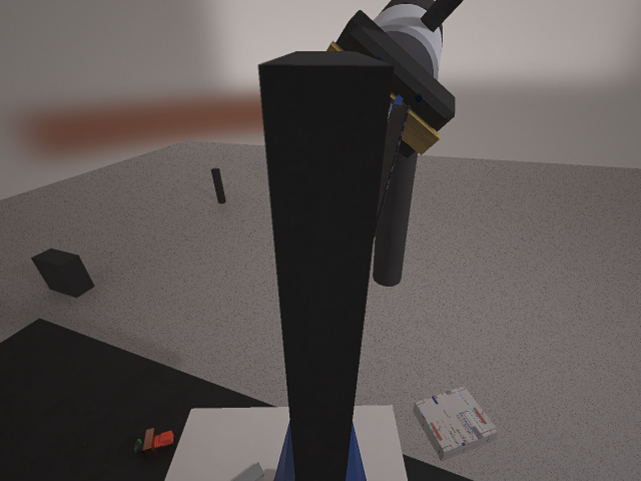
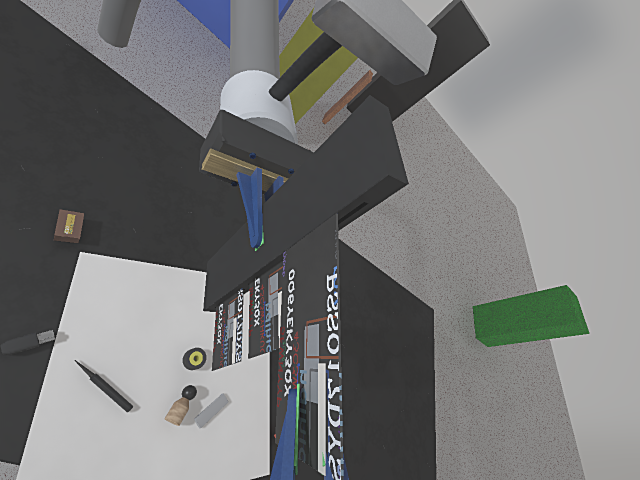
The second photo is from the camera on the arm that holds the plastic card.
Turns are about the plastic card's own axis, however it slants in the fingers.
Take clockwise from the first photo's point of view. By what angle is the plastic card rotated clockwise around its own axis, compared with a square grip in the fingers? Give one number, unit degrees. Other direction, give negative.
-26

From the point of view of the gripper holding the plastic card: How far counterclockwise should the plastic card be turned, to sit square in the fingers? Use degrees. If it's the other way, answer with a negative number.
+26
